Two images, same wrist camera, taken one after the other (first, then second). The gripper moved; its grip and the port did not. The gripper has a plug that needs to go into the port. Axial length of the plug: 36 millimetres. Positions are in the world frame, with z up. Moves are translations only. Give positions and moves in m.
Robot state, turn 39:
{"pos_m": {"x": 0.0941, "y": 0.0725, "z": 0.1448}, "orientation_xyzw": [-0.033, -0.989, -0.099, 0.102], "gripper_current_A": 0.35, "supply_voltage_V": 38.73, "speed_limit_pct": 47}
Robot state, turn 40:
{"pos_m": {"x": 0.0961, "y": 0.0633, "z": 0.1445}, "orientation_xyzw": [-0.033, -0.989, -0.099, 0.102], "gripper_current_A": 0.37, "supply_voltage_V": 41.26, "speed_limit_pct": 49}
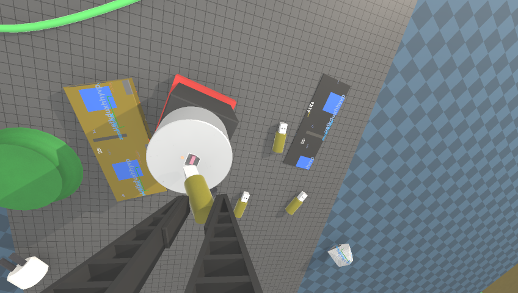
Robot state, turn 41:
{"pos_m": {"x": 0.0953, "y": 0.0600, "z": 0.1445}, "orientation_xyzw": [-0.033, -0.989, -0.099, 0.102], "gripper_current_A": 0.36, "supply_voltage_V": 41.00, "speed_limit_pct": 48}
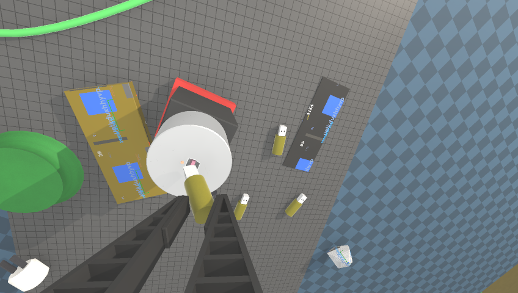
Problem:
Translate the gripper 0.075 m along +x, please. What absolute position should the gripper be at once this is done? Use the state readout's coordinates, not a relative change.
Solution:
{"x": 0.1703, "y": 0.0600, "z": 0.1445}
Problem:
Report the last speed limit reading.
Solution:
48%
